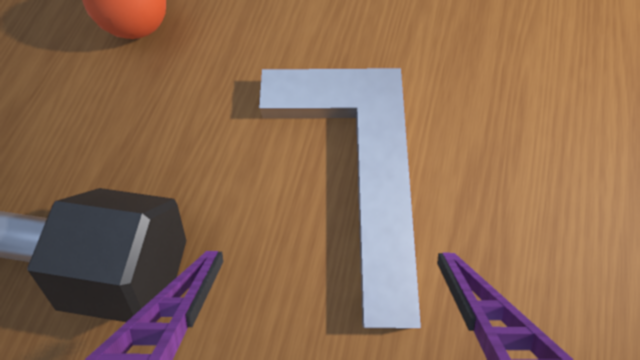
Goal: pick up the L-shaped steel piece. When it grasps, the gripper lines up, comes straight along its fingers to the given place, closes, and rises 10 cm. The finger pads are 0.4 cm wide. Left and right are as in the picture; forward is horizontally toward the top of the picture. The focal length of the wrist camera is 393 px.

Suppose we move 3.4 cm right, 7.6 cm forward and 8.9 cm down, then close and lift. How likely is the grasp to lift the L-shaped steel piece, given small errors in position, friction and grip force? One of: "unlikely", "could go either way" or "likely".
could go either way

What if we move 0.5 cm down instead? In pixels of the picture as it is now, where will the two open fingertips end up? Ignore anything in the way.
(226, 258) and (433, 260)

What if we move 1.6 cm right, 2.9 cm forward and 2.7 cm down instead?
(283, 198) and (452, 199)
